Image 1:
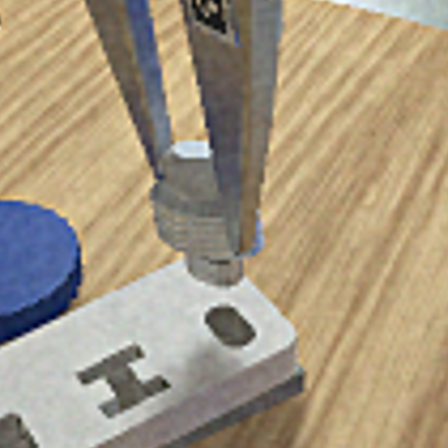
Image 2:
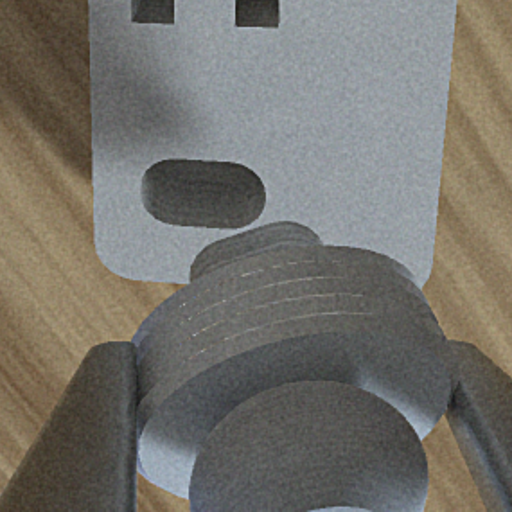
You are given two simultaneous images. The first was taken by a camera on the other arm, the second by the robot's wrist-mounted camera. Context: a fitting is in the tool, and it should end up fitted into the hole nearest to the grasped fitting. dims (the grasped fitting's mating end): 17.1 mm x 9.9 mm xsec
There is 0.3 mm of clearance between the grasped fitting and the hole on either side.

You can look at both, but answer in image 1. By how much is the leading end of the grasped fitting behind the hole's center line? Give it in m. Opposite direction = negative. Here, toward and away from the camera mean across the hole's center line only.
+0.0072
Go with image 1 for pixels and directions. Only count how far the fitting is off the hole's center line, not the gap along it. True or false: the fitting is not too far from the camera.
False
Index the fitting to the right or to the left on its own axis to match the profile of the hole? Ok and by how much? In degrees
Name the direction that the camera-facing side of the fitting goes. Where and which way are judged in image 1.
Left, 20 degrees
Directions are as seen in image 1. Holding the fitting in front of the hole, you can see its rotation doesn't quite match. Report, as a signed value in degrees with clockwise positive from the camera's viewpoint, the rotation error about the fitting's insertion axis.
-20 degrees
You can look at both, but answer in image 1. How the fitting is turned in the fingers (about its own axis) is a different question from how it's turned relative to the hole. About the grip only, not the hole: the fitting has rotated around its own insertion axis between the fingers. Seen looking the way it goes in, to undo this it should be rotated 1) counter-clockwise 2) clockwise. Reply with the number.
2
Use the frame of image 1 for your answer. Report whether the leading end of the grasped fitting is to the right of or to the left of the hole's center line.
Left
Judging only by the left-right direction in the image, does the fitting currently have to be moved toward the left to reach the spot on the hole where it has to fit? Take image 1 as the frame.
No
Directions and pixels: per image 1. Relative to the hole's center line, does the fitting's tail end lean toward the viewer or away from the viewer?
Away
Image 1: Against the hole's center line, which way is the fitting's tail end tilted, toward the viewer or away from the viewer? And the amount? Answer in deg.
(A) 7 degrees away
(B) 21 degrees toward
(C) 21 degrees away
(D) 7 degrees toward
A
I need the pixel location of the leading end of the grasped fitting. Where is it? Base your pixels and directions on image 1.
x=215, y=273
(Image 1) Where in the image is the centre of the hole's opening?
x=229, y=325
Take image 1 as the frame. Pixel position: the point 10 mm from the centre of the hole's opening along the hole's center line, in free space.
x=227, y=301
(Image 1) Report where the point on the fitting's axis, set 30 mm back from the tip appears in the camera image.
x=199, y=181
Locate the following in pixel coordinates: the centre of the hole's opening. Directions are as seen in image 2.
x=202, y=194
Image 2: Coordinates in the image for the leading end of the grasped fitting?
x=256, y=262
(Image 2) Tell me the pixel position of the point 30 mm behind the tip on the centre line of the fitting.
x=300, y=455
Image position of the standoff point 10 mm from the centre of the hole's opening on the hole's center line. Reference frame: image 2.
x=196, y=233
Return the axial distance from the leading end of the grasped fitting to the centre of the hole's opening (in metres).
0.0137 m
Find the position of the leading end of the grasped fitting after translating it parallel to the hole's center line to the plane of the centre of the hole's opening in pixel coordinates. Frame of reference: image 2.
x=257, y=205
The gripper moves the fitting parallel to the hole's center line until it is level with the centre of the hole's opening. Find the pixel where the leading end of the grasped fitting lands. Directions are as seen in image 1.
x=218, y=308
